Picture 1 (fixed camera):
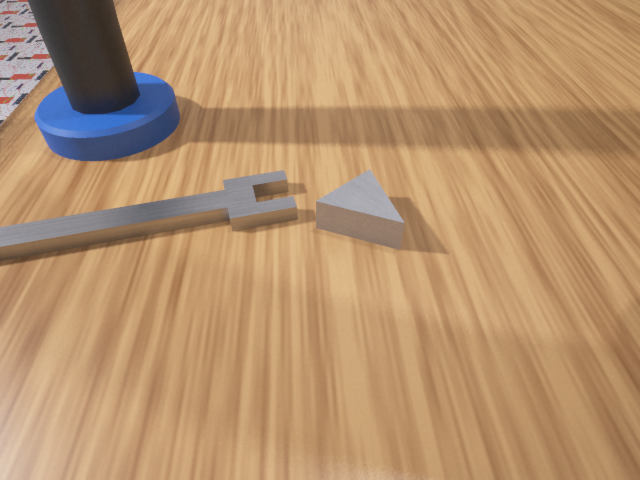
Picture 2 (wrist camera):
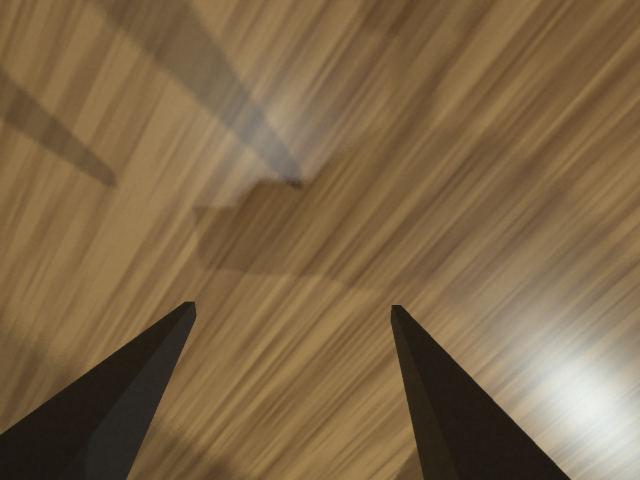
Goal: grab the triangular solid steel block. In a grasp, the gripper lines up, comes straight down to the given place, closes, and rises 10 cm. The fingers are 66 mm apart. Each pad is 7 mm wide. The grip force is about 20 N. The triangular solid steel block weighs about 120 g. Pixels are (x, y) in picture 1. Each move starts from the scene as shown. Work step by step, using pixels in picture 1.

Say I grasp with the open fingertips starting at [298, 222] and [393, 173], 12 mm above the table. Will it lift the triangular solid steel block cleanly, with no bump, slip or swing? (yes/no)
Way in: clear.
The fingers overlap it by 7 mm from their tips.
Width at the pads: 39 mm
Once gripped, the pads press on it head-on.
Weight: about 120 g
Center of mass: [361, 210], 12 mm horizontally from the middle of where it's gripped
The pads can hold that.
Answer: yes

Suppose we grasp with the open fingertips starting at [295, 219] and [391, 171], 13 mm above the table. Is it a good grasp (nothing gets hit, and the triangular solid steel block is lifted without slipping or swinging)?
Way in: clear.
The fingers overlap it by 6 mm from their tips.
Width at the pads: 39 mm
Once gripped, the pads press on it head-on.
Weight: about 120 g
Center of mass: [361, 210], 12 mm horizontally from the middle of where it's gripped
The pads can hold that.
Answer: Yes
